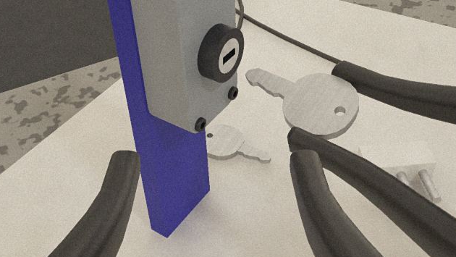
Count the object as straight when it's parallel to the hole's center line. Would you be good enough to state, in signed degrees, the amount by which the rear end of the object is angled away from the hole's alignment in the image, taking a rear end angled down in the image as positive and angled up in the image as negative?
+3.0°
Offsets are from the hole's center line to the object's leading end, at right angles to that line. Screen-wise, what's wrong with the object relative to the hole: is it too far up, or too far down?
It's too far down on the screen.
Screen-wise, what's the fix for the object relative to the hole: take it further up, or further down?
Take it further up on the screen.
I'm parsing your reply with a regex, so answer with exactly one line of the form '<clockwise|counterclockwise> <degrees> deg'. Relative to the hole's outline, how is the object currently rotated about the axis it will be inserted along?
counterclockwise 17.0 deg
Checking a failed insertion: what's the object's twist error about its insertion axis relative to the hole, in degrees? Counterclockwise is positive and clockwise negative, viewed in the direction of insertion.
17.0°
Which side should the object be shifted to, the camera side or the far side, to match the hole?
The camera side, 11 mm.
